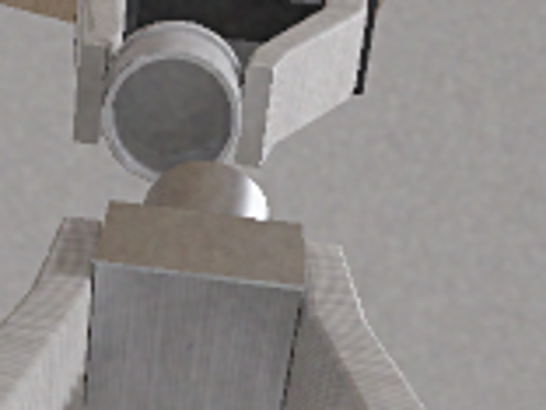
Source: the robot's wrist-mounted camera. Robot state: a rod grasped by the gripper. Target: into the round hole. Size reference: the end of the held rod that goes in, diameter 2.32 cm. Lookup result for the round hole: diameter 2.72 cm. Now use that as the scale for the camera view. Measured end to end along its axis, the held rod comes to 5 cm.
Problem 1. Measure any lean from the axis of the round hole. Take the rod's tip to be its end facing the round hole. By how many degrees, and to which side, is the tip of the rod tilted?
2.6° to the right
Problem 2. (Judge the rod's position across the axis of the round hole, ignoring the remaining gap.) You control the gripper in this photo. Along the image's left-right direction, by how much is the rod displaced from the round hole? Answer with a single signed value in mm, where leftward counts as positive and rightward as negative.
-7.6 mm
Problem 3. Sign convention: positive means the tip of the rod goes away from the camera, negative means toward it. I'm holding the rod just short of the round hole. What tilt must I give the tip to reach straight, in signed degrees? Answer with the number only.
6.7
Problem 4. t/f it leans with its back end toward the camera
false
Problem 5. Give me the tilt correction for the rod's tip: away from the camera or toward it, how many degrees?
Away from the camera, 6.7°
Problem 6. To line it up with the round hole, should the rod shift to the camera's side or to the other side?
the camera's side
